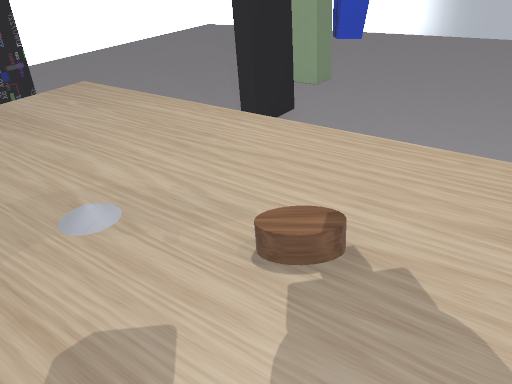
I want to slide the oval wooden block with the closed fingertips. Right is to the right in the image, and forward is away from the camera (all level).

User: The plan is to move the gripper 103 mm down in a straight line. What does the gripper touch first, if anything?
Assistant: Nothing
